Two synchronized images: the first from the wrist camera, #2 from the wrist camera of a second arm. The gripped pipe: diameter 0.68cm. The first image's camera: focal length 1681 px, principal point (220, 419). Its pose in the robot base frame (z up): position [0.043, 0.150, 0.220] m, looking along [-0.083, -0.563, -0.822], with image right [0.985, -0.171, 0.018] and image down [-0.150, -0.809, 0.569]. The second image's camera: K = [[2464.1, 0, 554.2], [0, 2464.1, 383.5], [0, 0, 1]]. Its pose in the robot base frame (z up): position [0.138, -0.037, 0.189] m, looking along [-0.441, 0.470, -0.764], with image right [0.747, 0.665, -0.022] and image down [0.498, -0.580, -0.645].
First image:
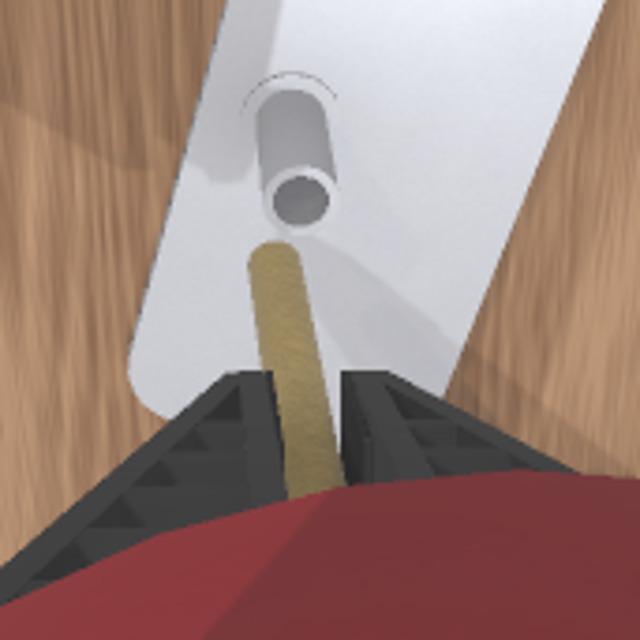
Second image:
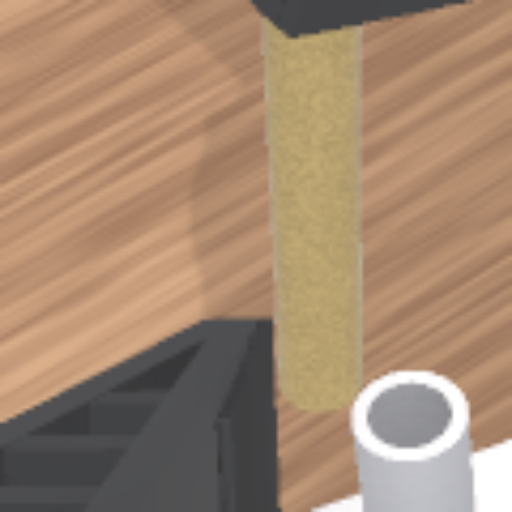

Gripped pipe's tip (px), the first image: (274, 265)
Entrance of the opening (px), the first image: (300, 201)
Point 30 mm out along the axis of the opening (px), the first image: (316, 325)
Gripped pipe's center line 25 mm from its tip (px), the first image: (290, 359)
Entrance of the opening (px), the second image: (409, 415)
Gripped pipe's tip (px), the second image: (321, 381)
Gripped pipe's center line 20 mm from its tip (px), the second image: (316, 206)
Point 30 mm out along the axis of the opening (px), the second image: (382, 160)
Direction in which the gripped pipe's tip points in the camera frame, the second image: [-0.05, 0.66, 0.75]
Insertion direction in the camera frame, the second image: [0.02, 0.64, 0.76]
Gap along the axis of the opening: 5.8 mm
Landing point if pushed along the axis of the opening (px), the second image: (327, 425)
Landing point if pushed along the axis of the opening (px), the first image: (272, 243)
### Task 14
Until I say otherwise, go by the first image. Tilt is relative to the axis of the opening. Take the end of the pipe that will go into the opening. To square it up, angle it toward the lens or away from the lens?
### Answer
Toward the lens
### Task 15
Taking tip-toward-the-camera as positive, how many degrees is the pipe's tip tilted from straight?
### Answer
-4 degrees
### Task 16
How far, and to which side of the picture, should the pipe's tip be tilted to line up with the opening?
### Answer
2° to the right
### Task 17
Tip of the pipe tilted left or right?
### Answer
Left
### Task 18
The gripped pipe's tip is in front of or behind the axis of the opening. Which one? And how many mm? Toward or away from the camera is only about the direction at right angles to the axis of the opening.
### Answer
5.5 mm behind
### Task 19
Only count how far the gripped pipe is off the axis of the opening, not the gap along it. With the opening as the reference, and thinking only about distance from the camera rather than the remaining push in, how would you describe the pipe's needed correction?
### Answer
Closer to the camera
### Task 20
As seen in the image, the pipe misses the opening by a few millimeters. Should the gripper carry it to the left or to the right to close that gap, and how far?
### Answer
To the right, 4.2 mm
